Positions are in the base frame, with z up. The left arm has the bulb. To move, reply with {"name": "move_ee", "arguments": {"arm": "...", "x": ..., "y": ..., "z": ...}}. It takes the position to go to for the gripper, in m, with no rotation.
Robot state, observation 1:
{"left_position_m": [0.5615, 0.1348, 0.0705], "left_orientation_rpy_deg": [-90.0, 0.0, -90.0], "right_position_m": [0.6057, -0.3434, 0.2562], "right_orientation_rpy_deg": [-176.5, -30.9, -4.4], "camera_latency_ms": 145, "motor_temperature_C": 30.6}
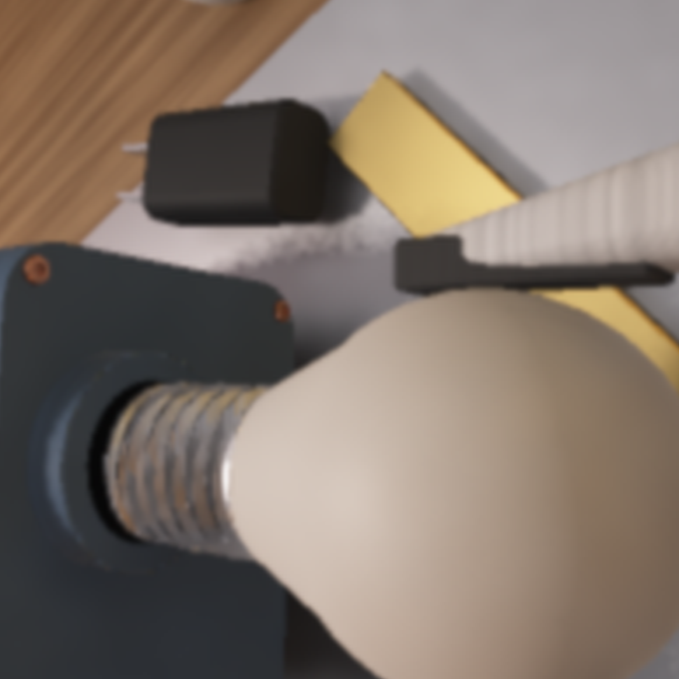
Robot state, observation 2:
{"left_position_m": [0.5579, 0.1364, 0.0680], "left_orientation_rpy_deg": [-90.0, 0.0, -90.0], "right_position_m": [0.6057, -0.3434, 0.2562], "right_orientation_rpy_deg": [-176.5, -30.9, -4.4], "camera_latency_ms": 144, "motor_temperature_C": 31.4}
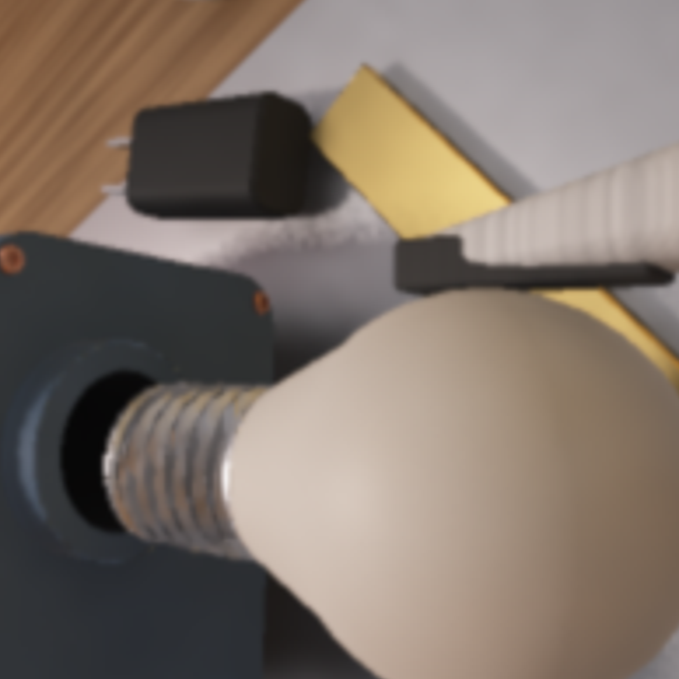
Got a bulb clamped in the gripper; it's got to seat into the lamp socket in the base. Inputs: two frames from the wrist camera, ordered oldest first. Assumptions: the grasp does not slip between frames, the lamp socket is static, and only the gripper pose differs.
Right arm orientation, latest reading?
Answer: [-176.5, -30.9, -4.4]
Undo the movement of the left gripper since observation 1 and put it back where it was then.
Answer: {"name": "move_ee", "arguments": {"arm": "left", "x": 0.5615, "y": 0.1348, "z": 0.0705}}
